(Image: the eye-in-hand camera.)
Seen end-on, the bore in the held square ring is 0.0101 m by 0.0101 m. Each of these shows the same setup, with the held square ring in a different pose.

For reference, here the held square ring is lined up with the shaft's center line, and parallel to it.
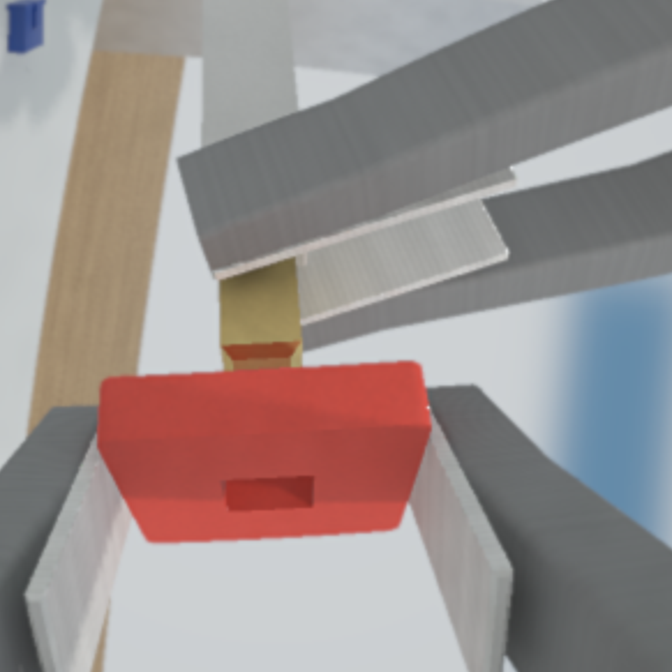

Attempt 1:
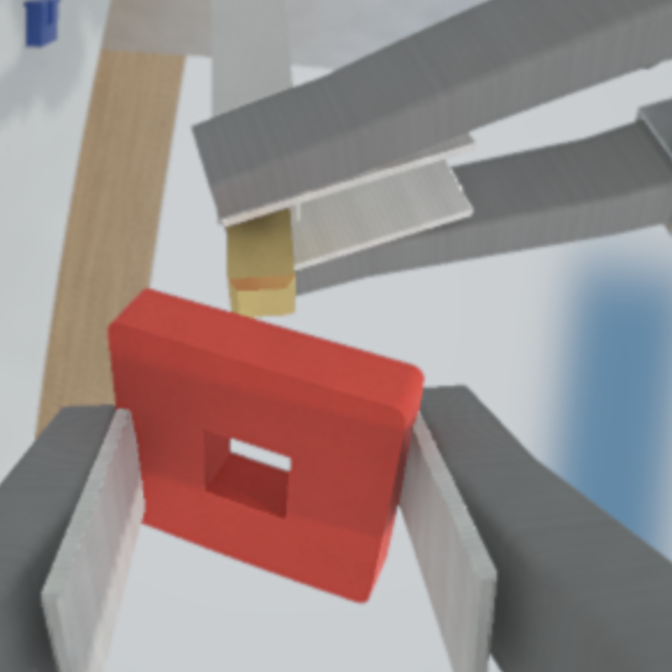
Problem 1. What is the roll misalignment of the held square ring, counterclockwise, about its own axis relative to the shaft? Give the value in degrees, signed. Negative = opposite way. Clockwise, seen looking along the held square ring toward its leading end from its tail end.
0
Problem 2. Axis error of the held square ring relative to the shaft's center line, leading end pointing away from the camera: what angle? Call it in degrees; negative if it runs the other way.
22
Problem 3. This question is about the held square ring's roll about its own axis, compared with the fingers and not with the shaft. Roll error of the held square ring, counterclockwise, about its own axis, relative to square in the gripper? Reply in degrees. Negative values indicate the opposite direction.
-5
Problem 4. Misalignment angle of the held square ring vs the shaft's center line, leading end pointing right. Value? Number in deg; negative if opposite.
25
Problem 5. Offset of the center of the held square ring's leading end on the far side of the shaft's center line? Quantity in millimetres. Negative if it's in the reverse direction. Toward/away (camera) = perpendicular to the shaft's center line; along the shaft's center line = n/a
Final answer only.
-12
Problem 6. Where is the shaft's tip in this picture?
(262, 303)
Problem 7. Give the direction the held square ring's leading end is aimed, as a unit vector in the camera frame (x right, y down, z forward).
[0.39, -0.53, 0.75]

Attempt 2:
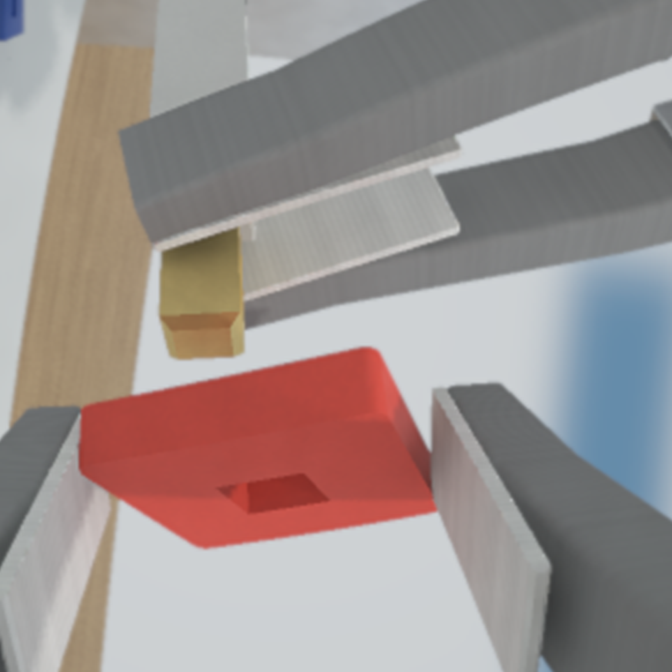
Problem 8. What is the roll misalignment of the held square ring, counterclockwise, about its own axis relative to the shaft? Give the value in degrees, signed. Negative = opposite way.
18
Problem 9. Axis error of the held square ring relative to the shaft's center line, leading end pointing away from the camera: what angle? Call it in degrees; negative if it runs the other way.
-1
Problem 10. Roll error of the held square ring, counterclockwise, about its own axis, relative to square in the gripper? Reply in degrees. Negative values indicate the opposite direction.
18
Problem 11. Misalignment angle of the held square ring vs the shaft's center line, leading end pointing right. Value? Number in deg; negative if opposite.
0
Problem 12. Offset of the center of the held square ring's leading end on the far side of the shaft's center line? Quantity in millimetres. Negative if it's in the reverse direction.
2
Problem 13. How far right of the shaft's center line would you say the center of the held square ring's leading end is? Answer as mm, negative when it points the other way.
8
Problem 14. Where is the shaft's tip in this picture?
(203, 344)
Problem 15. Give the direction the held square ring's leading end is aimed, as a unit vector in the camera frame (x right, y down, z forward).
[-0.05, -0.84, 0.54]
